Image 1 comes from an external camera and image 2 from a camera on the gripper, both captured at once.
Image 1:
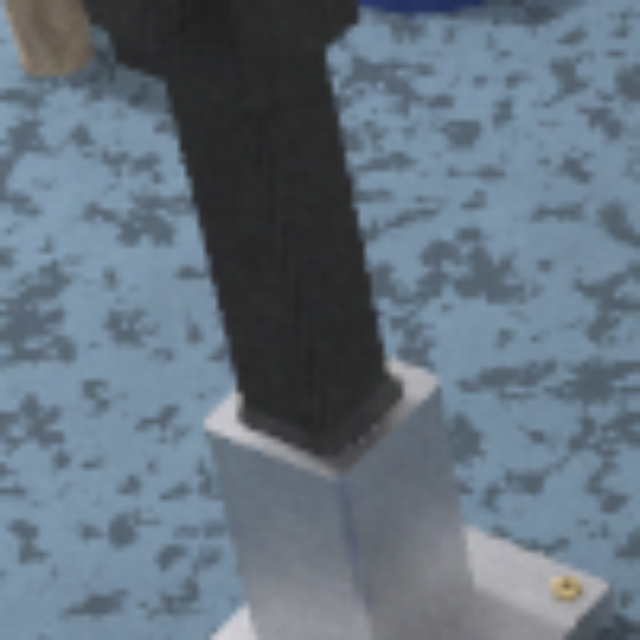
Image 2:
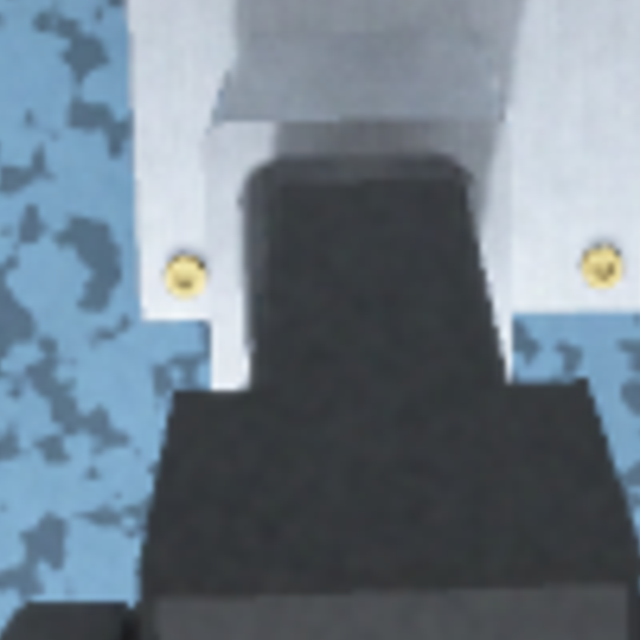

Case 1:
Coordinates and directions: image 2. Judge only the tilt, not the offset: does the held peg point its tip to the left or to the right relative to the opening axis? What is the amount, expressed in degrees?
Left, 1°
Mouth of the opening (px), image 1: (322, 401)
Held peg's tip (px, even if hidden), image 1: (316, 391)
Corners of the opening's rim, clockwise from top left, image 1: (231, 418), (310, 345), (412, 384), (333, 459)
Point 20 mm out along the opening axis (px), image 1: (302, 304)
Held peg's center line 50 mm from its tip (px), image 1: (261, 139)
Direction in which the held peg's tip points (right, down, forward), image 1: [0.06, 0.72, 0.69]
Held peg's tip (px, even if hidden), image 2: (370, 275)
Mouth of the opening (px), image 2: (359, 268)
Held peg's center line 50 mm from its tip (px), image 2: (380, 473)
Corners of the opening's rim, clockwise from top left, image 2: (243, 162), (470, 157), (471, 372), (251, 377)
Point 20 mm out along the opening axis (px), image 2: (358, 334)
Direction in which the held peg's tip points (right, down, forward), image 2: [-0.12, -0.40, 0.91]
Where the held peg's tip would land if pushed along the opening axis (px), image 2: (370, 266)
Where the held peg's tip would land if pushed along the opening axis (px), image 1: (319, 405)
